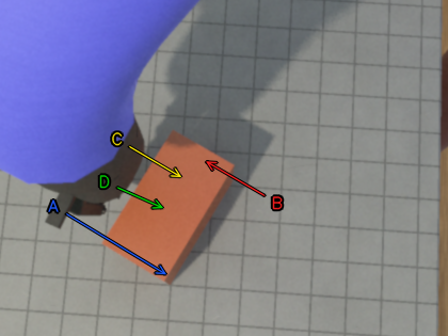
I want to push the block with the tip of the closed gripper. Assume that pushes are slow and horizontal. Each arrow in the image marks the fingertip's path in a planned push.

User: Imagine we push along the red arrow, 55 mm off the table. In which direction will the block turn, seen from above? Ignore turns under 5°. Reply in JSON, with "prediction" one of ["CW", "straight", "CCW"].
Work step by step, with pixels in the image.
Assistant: The push goes from (264, 195) to (207, 162).
In the image, it goes mostly left.
The center of mass is at (171, 210). Projected to the push's height, it's at (169, 204).
The push's line passes above the center of mass.
Pushing left, above the center of mass, turns it counterclockwise.
Answer: {"prediction": "CCW"}
